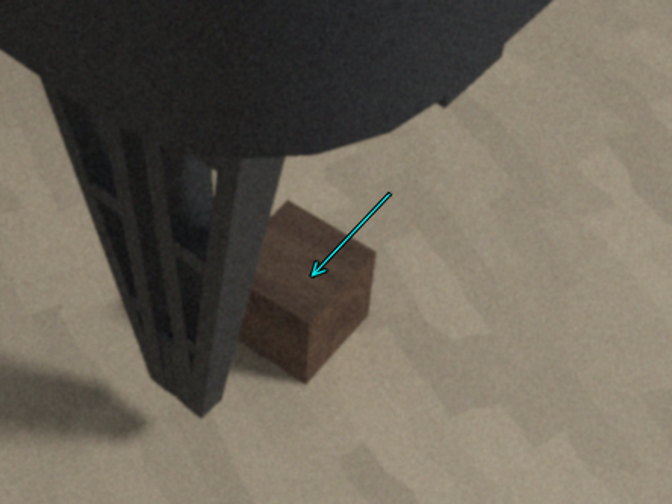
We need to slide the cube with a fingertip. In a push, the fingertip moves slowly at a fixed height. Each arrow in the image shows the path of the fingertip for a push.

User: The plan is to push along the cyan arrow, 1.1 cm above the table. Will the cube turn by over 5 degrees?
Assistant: No
